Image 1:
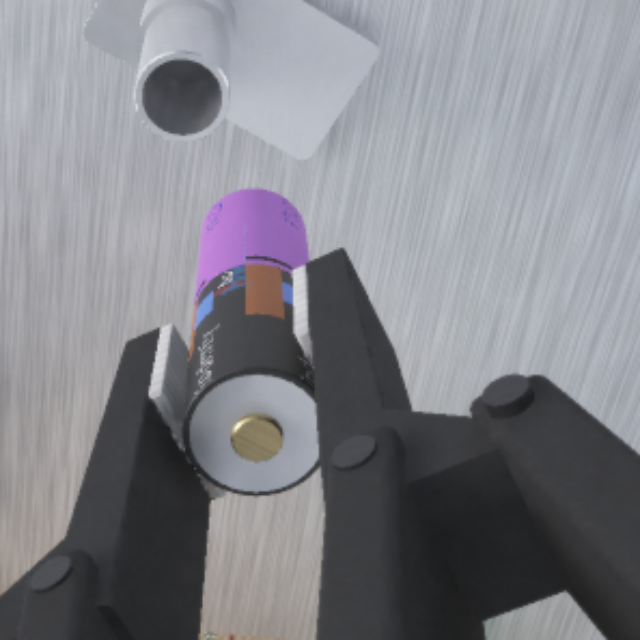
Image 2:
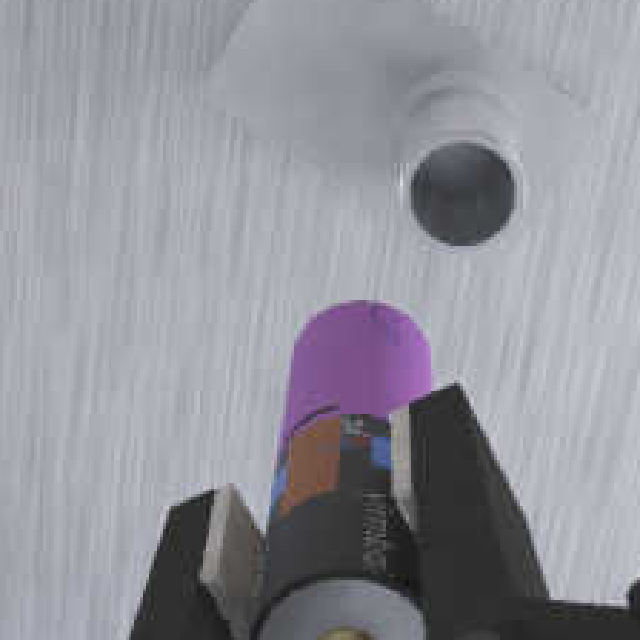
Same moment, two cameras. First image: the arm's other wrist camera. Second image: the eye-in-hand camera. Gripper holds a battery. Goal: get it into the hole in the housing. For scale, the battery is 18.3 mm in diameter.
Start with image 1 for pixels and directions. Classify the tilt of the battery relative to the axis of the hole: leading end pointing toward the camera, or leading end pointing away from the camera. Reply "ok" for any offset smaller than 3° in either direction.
away

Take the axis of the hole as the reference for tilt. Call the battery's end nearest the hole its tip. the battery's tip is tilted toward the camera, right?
no

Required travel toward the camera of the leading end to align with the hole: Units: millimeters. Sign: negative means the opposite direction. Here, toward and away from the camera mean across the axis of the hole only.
-5.0

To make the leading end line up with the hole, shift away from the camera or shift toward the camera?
away

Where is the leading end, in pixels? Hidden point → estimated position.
(253, 237)

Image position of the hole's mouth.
(182, 97)

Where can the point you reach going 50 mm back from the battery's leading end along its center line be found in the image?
(256, 375)

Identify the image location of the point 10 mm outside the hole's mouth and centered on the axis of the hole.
(180, 113)

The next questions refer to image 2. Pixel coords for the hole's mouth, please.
(462, 194)

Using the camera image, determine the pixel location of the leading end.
(362, 364)

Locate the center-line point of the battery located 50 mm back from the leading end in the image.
(351, 568)

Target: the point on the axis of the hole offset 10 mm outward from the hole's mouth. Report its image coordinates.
(464, 207)

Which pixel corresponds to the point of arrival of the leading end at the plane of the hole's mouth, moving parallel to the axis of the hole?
(377, 217)

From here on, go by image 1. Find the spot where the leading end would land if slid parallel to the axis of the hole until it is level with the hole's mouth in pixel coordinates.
(246, 80)

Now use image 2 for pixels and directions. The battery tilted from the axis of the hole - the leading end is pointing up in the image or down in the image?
up

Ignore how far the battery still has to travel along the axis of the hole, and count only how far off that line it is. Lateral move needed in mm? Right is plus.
15.3 mm

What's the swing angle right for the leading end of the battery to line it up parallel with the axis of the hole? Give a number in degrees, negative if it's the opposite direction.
1

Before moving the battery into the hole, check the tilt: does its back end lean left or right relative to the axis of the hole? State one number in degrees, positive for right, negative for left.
1
